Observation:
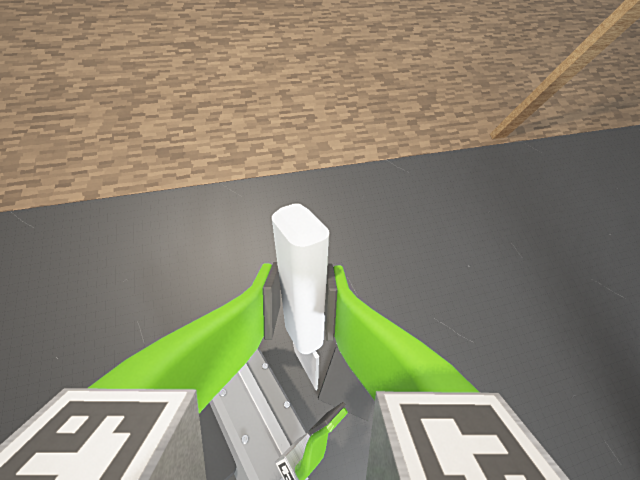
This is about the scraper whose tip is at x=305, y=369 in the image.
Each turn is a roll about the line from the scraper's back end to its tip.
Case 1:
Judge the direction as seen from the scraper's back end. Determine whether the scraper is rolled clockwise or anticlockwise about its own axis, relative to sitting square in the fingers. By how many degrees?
anticlockwise, 31 deg
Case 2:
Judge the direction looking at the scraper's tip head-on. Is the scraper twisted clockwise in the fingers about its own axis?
yes
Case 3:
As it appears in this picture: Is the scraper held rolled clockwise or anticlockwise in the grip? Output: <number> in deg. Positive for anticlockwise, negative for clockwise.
31
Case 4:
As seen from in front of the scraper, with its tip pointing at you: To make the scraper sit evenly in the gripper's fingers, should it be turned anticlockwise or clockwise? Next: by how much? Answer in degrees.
anticlockwise, 31 deg
